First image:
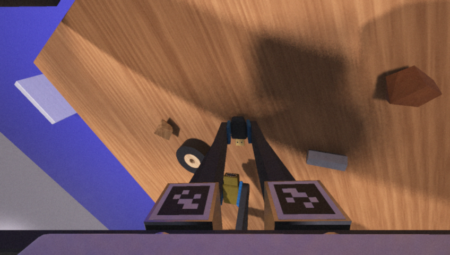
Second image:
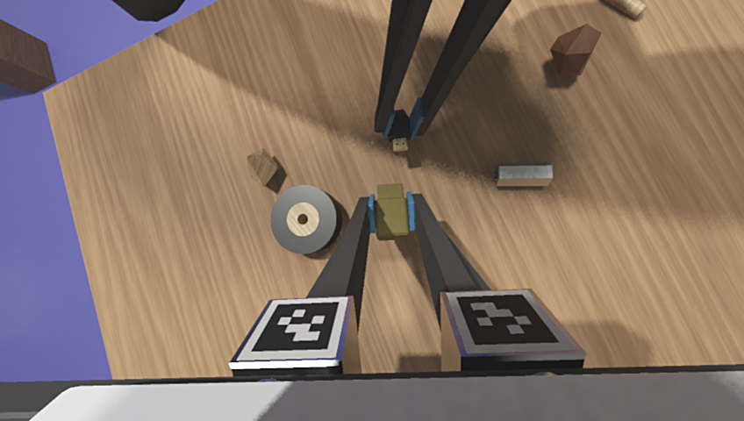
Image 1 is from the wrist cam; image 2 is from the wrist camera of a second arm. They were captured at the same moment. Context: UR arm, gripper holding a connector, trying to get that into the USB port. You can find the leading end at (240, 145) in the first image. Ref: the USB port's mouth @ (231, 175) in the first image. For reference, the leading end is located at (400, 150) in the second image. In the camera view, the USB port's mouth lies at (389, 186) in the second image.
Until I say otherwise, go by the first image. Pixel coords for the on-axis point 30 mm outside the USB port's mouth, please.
(229, 143)
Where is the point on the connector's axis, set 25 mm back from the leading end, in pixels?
(237, 117)
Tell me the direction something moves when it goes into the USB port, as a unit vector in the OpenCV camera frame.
[0.06, 0.96, 0.28]
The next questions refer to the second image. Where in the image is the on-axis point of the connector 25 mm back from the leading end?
(396, 112)
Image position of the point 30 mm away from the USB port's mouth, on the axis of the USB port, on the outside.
(386, 138)
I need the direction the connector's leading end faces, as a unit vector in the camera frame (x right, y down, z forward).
[0.07, 0.95, -0.30]
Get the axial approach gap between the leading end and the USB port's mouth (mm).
26 mm
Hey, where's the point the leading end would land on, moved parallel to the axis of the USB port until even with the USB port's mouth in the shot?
(404, 191)
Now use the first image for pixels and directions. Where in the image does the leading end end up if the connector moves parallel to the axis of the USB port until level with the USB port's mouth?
(241, 172)
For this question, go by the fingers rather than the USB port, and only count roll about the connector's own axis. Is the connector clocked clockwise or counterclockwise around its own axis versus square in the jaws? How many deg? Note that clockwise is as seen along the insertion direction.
Unclear from this view: somewhere between 38.0° clockwise and 9.0° clockwise. A closer look or another angle would help.
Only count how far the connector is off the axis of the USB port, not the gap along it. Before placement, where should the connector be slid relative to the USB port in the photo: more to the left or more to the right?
It should be slid more to the left.
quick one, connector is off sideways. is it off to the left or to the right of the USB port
to the right
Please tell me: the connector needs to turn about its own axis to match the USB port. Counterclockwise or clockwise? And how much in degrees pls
Hard to tell from this view: probably between 11.0° clockwise and 19.0° counterclockwise. A closer look or another angle would help.
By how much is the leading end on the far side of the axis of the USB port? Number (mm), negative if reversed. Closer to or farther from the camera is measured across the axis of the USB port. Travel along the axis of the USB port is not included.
+5
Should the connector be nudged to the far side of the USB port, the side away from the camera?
No
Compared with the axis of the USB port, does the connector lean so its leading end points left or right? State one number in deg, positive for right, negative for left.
+2.7
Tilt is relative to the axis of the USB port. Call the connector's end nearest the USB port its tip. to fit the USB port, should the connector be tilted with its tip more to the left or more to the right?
left
